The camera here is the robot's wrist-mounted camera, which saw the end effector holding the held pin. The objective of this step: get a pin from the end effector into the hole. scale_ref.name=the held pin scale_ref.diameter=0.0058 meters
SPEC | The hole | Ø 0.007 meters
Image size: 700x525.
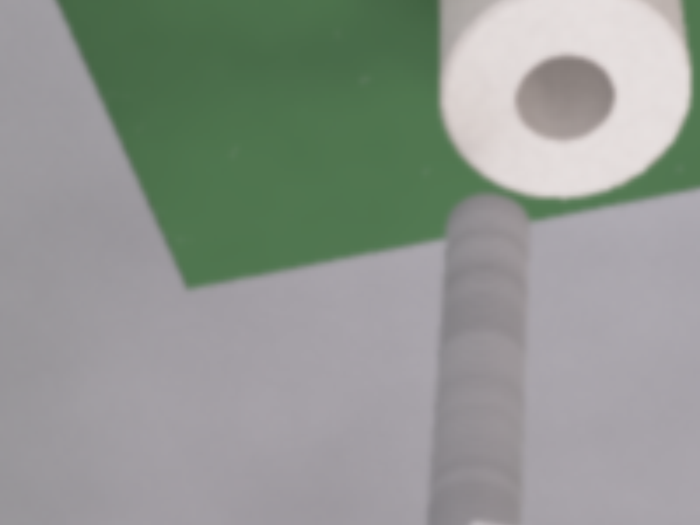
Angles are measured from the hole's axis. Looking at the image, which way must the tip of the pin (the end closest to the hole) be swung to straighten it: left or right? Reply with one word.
left

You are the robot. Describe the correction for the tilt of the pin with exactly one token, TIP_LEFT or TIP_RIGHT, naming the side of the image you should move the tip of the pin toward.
TIP_LEFT

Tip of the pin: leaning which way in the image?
Right

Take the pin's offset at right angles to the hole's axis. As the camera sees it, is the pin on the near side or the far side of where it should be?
the far side

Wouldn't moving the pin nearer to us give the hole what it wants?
Yes

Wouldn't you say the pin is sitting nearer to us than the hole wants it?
No

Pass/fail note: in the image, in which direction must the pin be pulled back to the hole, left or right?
Right
